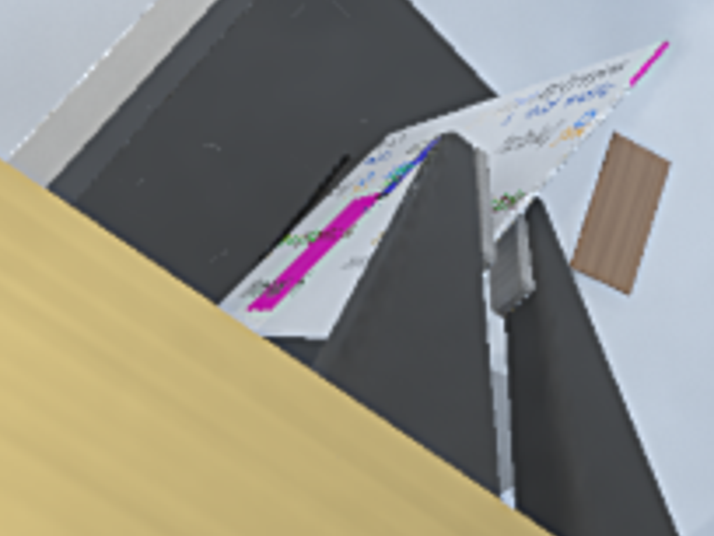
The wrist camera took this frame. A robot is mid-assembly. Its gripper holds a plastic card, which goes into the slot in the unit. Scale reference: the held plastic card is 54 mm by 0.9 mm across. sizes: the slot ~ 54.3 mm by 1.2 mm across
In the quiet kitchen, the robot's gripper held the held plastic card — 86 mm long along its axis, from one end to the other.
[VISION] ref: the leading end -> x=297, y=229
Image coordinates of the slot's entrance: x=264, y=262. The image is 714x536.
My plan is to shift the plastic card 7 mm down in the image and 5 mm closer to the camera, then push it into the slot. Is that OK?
No. Swing the plastic card's tail end 5° down in the image and 3° farther from the camera, pivoting on its leading end. Turn it 7° counterclockwise, as seen from its tail end. Then make that move, and slide it straight in.
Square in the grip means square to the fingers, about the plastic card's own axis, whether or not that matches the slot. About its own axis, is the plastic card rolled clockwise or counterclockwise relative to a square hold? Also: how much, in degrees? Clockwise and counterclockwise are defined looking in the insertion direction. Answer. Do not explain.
clockwise, 13°
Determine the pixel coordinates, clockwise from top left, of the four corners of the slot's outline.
x=344, y=157, x=349, y=162, x=177, y=376, x=172, y=372
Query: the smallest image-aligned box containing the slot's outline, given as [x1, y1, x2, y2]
[172, 157, 349, 376]
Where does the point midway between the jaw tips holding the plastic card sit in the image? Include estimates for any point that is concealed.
x=485, y=176
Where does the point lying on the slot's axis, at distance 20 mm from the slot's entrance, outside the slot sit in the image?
x=307, y=268
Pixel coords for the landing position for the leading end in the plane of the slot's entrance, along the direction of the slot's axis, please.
x=293, y=228
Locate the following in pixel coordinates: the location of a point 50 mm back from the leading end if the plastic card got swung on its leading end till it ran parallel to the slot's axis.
x=428, y=237
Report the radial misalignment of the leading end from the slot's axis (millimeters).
9 mm
